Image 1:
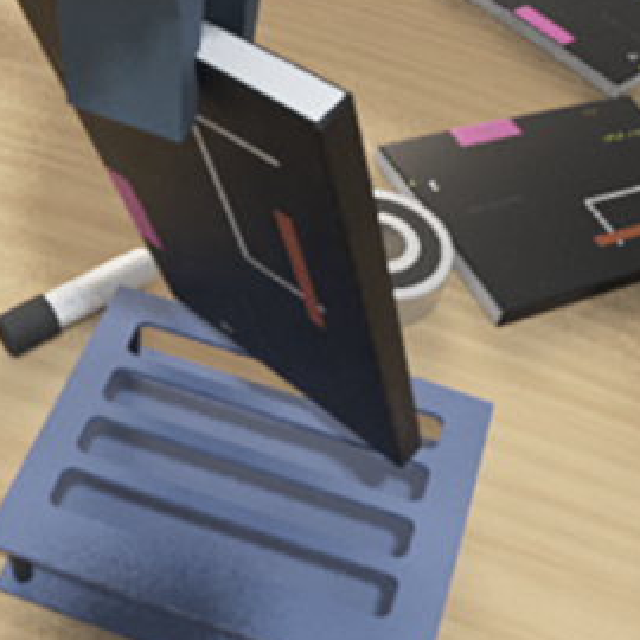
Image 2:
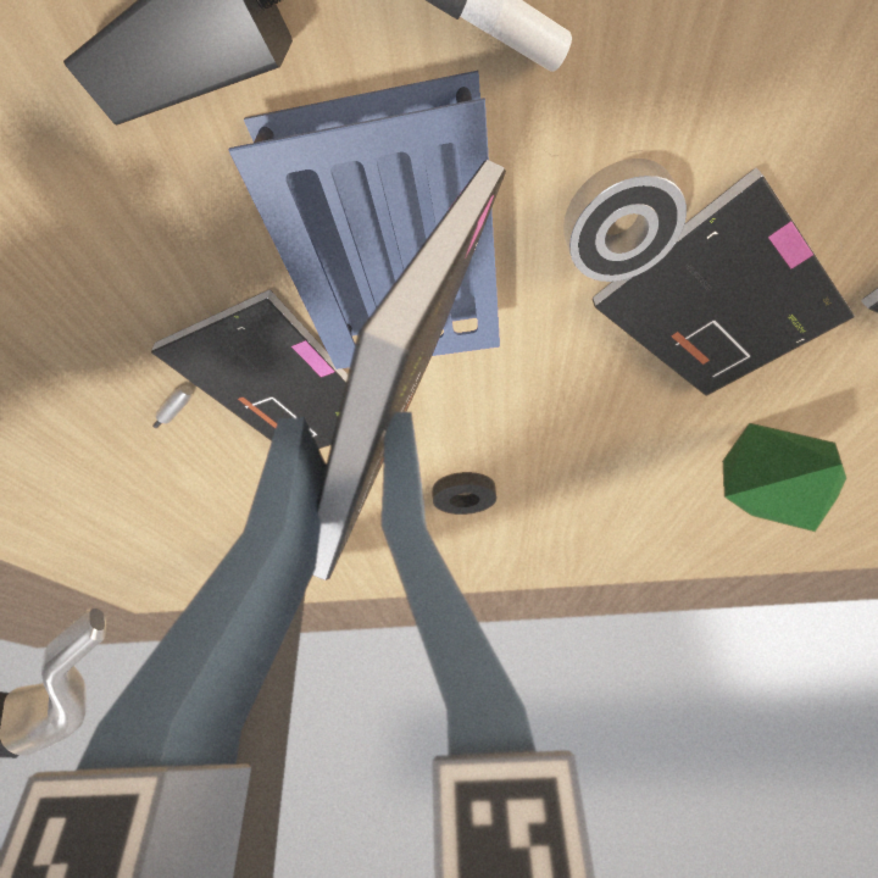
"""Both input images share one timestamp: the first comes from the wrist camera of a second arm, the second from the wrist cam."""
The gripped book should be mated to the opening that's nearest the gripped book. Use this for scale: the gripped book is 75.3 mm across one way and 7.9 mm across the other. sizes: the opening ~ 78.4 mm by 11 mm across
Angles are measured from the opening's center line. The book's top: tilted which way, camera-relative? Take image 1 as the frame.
Toward the camera.
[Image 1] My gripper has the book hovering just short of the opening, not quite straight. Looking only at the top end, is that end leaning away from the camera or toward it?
Toward the camera.
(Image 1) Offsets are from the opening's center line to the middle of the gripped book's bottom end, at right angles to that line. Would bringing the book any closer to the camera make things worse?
Yes
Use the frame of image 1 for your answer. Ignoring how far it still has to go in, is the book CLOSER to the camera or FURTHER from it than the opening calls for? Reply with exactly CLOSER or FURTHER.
CLOSER
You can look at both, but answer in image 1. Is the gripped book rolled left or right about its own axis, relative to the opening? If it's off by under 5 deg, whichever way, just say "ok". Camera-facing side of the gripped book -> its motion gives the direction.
left
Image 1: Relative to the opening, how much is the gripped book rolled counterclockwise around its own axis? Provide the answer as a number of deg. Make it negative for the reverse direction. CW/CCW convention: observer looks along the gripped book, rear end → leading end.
-27
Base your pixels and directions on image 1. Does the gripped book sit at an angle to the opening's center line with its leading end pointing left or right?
right
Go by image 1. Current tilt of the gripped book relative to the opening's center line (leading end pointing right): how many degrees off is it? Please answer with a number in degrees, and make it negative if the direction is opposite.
16
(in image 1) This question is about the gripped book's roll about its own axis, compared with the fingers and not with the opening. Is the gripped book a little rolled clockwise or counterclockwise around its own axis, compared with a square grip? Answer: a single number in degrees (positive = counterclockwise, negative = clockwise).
-22
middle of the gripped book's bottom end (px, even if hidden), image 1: (290, 365)
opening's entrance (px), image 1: (284, 383)
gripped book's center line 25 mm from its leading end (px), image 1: (268, 308)
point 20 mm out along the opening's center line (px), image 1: (295, 330)
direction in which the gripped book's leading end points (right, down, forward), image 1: [0.26, 0.42, 0.87]
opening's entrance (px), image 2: (455, 256)
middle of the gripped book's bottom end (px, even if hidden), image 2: (454, 272)
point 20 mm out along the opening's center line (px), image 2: (458, 290)
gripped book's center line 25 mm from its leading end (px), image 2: (439, 301)
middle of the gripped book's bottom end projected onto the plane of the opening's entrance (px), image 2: (453, 258)
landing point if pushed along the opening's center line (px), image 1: (285, 387)
